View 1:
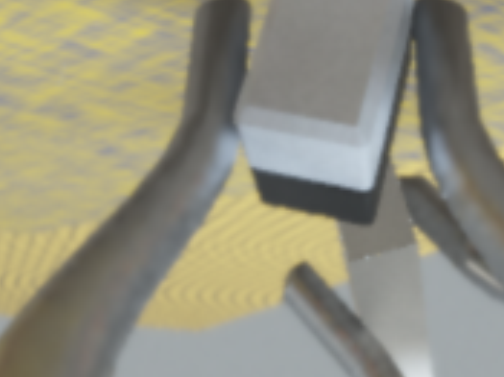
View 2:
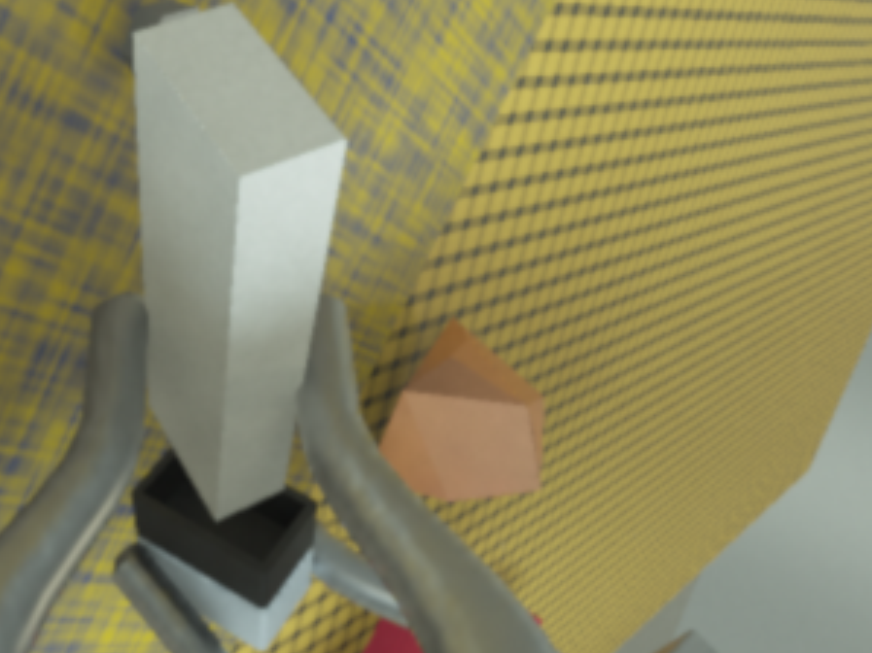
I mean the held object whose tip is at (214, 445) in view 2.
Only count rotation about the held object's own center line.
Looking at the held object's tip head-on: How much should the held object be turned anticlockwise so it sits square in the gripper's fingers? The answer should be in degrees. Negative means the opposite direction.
27
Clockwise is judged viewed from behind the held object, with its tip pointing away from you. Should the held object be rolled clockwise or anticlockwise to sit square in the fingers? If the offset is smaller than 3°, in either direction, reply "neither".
Clockwise
